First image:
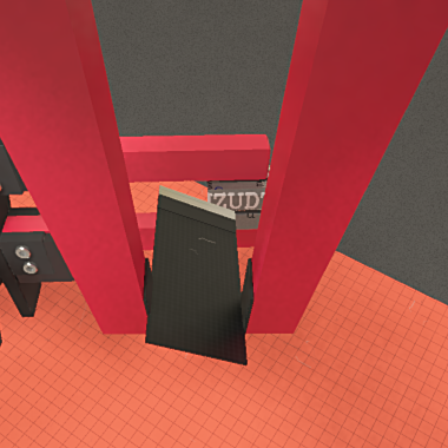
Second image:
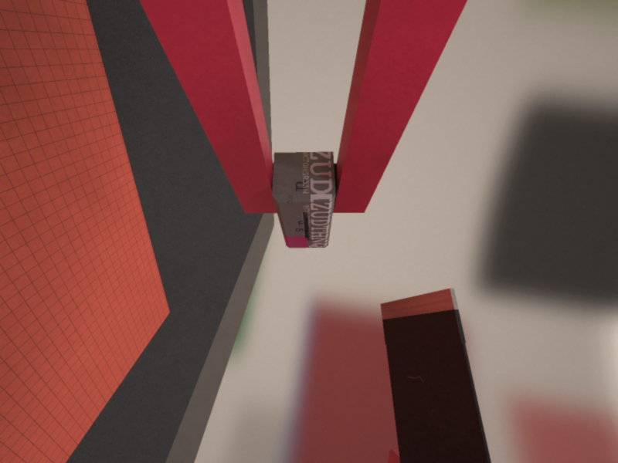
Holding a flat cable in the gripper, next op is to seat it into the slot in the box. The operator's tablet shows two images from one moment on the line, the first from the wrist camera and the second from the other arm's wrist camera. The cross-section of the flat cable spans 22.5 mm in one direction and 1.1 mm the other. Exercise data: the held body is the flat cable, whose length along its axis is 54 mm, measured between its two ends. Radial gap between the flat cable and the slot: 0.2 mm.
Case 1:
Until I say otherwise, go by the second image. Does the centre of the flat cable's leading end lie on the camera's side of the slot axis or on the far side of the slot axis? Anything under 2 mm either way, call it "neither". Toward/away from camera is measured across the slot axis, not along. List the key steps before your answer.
The second image: tip at (411, 297), slot at (306, 227)
The first image: tip at (197, 200), slot at (262, 211)
Let g be the gap along the axis, d the offset away from the second image's camera, and s the offset to the right in the second image
s ≈ 27.5 mm
In the second image it looks 16.1 mm out along the axis: 0.92 g + 0.39 d - 0.06 s = 16.1
In the first image it looks -17.4 mm across the axis (right is positive): 1.0 d + 0.06 s = -17.4
Solving: g = 27.4 mm, d = -19.0 mm
=> Camera's side
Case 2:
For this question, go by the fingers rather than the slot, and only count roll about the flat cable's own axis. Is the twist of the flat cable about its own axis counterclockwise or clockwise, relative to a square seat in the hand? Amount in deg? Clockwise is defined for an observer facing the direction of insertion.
Clockwise, 21 degrees
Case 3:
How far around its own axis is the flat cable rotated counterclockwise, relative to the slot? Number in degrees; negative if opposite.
-24
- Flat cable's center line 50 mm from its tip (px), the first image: (198, 339)
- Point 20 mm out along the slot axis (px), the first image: (267, 248)
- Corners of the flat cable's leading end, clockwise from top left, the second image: (380, 303), (449, 288), (453, 288), (383, 303)
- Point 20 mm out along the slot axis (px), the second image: (306, 285)
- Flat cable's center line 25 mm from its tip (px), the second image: (432, 426)
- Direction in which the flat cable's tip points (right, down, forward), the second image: [-0.03, -0.93, 0.37]
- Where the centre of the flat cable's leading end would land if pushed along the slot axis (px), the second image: (396, 193)
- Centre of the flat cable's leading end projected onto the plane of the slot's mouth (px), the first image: (197, 147)
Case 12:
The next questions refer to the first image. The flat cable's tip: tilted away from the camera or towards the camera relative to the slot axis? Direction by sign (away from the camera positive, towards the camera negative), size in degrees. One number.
1
